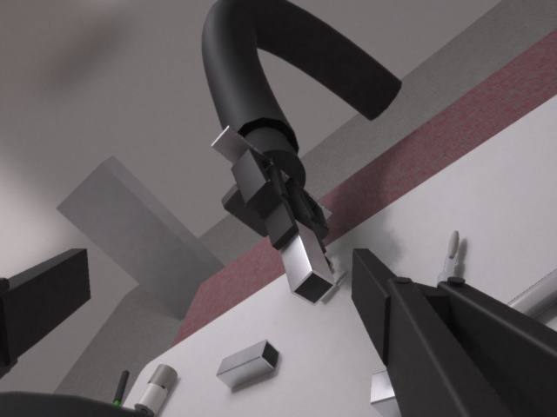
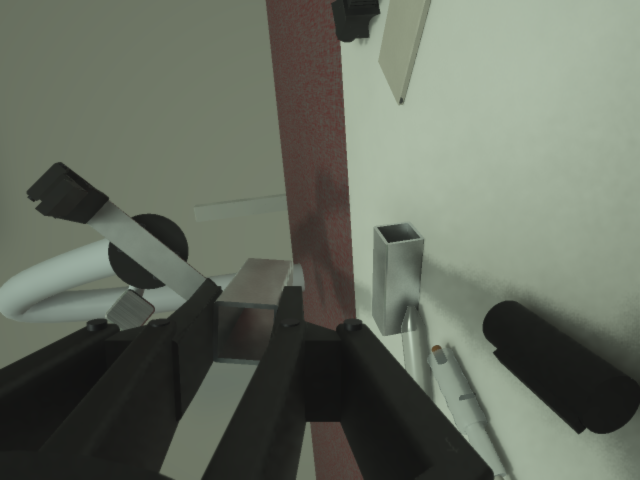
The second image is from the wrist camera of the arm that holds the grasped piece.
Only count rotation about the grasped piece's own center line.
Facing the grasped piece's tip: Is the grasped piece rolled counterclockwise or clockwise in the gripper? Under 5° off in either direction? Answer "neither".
neither

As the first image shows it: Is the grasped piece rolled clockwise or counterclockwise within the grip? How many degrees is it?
4° counterclockwise

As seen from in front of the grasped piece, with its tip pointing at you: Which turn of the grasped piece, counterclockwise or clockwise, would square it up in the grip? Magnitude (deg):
4° clockwise

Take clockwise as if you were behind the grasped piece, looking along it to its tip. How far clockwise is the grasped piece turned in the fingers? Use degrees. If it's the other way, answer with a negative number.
4
